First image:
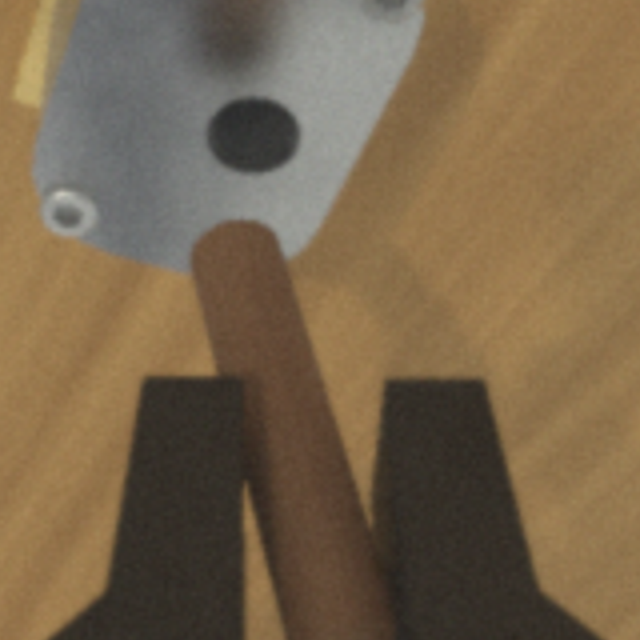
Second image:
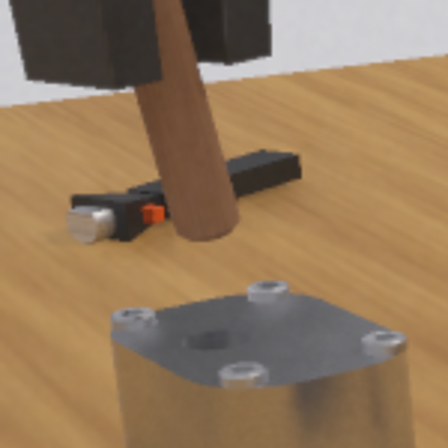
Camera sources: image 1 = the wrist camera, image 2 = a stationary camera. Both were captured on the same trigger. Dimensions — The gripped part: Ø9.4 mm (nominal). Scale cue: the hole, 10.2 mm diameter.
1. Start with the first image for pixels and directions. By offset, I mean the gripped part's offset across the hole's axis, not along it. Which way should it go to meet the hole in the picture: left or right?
Right
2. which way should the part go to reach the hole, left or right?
right
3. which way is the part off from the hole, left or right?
left
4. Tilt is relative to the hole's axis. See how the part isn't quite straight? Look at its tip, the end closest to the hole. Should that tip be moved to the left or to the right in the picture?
Right
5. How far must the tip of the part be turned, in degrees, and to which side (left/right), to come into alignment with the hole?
11 degrees, right
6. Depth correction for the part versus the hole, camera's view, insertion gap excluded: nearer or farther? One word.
nearer
